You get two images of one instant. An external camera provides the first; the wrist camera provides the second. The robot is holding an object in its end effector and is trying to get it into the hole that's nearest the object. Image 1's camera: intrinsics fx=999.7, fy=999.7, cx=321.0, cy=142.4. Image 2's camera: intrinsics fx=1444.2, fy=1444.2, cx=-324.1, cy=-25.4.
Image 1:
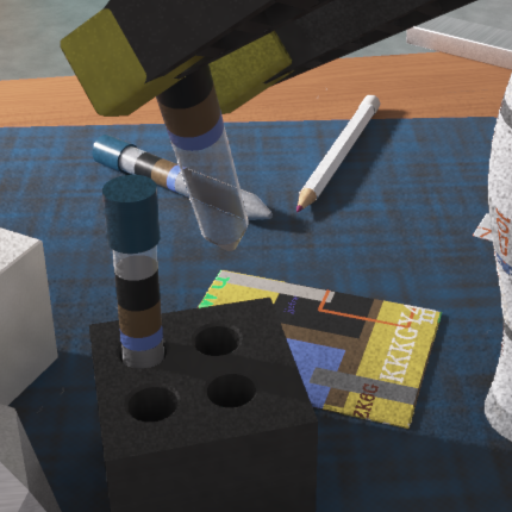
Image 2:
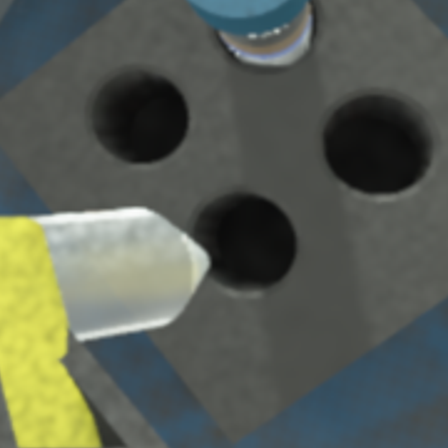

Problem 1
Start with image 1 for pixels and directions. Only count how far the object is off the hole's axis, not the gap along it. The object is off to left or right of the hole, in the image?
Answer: Right
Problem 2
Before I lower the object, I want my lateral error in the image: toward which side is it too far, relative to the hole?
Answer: The right.
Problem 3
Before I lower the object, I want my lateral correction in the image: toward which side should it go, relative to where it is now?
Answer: The left.
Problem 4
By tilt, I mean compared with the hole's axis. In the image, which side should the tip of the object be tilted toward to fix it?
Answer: Left
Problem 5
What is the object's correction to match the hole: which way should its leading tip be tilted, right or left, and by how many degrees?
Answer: Left, 8 degrees
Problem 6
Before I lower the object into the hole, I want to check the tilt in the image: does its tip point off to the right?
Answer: Yes
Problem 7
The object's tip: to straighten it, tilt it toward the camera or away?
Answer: Toward, by 24°.
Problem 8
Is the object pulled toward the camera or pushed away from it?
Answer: pulled
